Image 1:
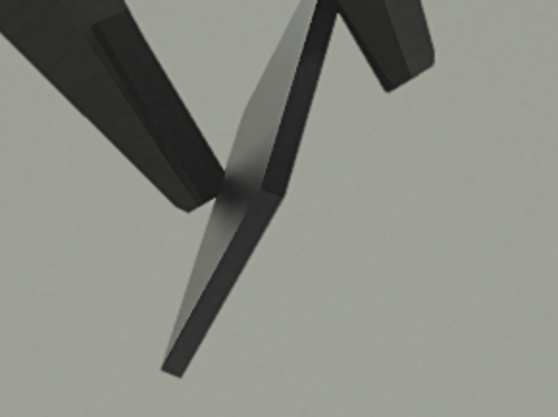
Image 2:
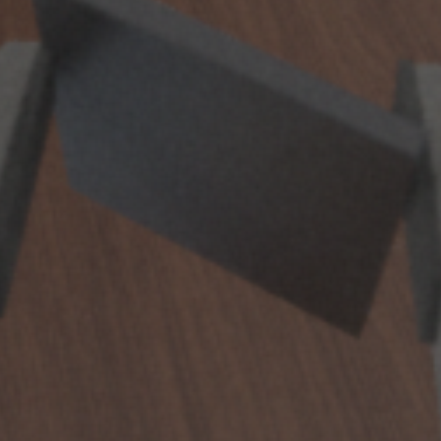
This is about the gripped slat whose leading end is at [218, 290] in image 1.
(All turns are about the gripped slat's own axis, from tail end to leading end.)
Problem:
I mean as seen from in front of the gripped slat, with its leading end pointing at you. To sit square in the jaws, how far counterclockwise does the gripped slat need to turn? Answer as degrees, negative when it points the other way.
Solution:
-24
